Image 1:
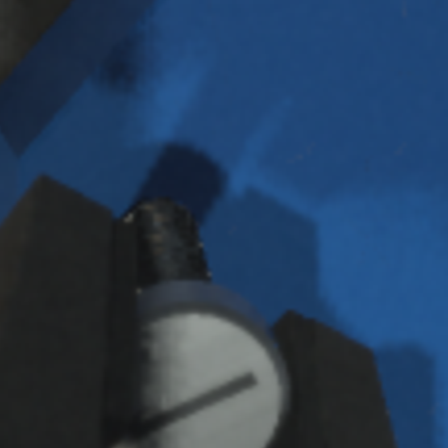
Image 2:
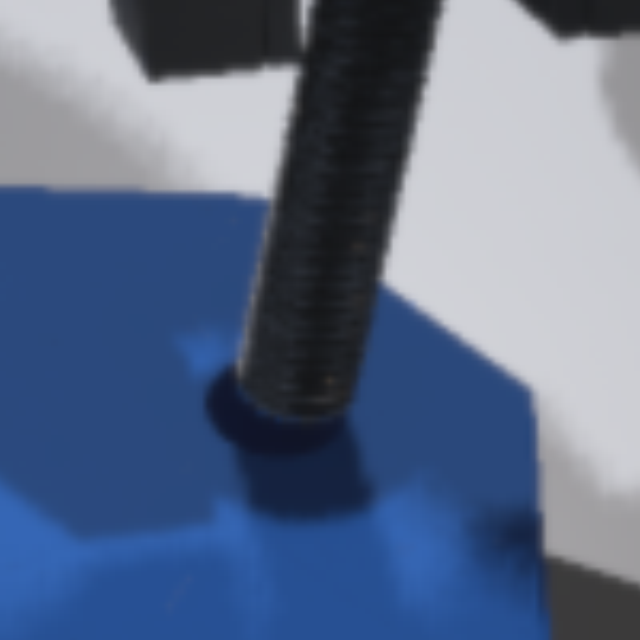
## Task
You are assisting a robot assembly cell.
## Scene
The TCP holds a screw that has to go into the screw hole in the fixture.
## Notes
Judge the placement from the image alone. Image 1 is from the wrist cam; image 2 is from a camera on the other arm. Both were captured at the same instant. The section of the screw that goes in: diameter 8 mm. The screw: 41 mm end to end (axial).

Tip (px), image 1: (160, 234)
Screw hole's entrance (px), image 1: (155, 240)
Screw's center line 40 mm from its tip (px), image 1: (188, 394)
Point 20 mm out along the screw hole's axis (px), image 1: (207, 303)
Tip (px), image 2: (294, 388)
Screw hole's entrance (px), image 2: (277, 404)
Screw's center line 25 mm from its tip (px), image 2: (364, 64)
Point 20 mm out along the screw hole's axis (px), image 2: (289, 175)
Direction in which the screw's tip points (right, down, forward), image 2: [-0.13, 0.83, 0.55]
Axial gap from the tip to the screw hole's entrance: 2.5 mm
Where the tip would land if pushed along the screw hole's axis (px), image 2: (293, 415)
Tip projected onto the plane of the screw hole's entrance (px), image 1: (154, 228)
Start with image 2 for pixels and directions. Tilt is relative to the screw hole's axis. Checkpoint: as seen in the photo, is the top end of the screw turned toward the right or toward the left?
right
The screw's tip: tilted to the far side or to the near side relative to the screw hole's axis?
Near side
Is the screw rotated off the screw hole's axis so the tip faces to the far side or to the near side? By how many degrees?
Near side, 8°
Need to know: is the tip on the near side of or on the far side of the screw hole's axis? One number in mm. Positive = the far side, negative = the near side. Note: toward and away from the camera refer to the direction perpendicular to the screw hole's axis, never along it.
-0.9
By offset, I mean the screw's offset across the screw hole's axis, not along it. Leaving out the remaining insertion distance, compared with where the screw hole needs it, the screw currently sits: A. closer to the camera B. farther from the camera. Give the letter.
A
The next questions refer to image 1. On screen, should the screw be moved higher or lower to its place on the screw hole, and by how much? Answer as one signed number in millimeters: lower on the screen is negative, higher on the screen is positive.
-1.4 mm
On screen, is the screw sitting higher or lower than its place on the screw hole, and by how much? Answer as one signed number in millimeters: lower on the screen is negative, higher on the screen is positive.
+1.4 mm
